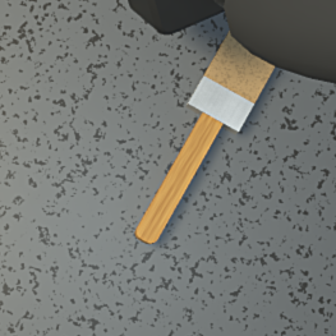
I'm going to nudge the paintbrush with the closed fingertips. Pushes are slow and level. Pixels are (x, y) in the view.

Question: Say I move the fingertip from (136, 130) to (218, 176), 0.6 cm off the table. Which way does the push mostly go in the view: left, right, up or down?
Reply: right

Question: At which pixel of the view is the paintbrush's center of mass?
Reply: (210, 121)

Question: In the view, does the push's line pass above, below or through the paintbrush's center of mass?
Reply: Below it

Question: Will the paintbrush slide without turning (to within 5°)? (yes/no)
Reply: no
